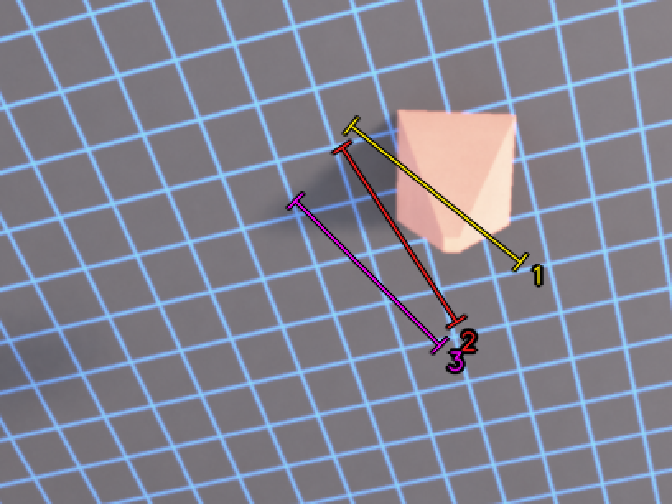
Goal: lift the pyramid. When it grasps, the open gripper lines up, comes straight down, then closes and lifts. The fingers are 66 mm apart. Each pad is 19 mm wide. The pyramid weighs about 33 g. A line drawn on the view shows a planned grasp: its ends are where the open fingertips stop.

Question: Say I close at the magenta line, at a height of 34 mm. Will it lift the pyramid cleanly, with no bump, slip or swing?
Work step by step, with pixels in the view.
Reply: Open fingertips: [295, 200] and [439, 345]
Way in: clear.
Between the pads: nothing. They close 12 mm to the side of it.
Answer: No.
